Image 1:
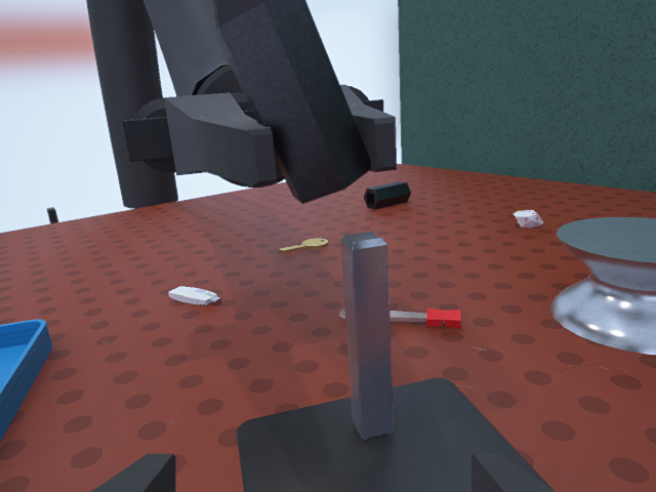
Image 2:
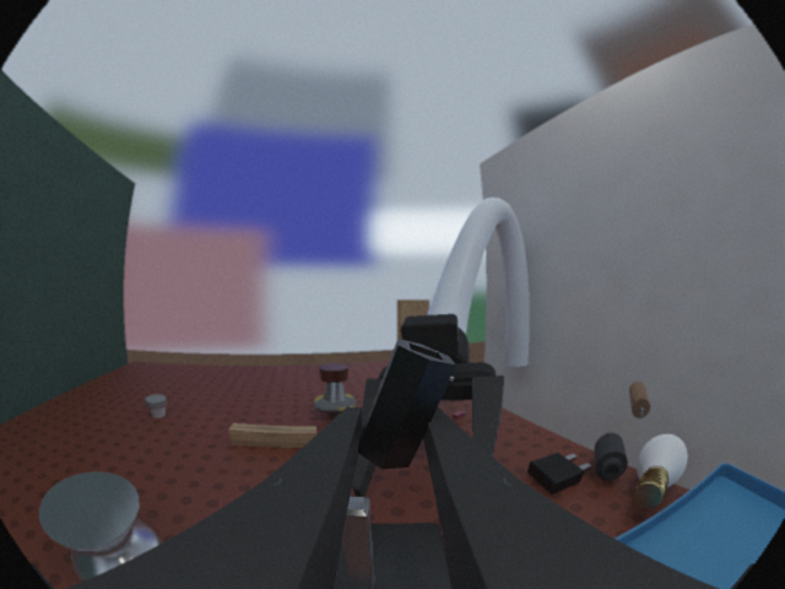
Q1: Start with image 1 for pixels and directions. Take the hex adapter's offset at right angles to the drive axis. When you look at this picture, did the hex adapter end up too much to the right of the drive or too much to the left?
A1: left
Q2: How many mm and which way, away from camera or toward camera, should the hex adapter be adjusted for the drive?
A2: 15 mm away from the camera.
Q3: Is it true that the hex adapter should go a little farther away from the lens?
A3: Yes
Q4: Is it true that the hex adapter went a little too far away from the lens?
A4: No
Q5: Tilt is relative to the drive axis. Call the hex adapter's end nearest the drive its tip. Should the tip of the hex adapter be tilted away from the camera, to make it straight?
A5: No
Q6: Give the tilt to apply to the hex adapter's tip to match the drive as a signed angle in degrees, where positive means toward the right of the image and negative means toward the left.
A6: -20°
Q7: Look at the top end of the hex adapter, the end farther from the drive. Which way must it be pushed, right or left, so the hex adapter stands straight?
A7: Right
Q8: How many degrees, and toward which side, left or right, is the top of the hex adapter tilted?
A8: 20 degrees, left
